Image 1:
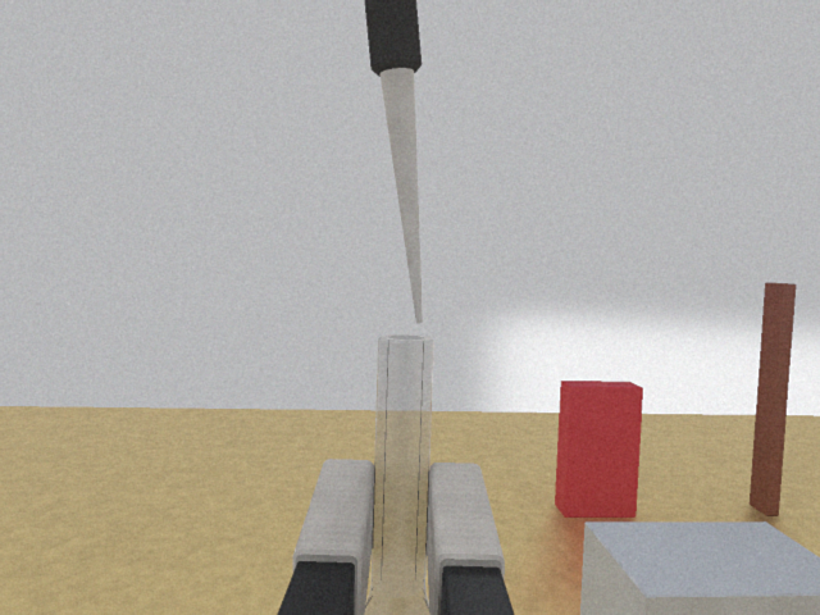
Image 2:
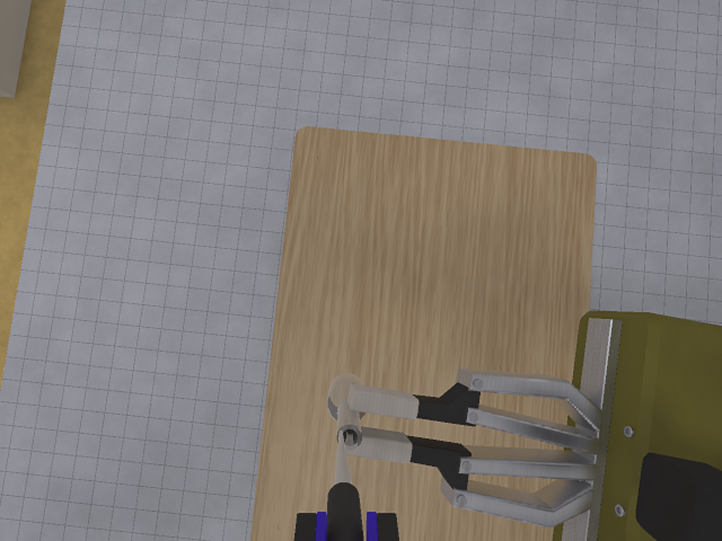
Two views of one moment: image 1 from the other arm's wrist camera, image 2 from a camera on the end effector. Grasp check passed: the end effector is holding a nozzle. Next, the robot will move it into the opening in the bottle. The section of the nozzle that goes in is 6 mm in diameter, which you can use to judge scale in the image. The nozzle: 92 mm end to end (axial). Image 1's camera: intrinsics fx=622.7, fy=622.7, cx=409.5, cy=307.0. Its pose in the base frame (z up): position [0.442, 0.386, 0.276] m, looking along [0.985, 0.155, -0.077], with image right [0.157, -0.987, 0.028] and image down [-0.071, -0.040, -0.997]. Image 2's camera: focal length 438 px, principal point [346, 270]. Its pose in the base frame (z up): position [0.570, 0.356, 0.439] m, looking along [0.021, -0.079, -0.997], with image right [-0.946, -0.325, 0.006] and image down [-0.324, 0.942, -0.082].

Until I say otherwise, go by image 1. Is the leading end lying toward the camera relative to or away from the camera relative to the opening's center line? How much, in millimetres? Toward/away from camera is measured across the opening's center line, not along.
Away, 3.8 mm
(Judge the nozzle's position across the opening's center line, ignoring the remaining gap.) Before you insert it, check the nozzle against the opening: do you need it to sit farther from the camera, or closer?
Closer
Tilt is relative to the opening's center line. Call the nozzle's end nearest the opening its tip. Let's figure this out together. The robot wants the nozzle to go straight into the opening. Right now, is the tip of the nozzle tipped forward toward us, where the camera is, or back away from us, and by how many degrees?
Back away from us, 3 degrees.
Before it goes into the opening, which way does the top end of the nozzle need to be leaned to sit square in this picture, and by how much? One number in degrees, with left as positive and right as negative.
-7°
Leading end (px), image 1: [419, 322]
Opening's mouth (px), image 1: [406, 337]
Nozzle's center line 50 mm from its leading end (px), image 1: [394, 41]
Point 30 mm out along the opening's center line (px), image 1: [411, 167]
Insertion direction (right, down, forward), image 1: [-0.03, 1.00, 0.08]
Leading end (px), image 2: [340, 431]
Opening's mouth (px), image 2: [349, 437]
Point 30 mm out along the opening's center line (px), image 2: [350, 464]
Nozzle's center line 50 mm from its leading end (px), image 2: [343, 506]
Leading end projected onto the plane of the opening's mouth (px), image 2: [340, 429]
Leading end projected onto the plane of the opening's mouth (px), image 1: [419, 335]
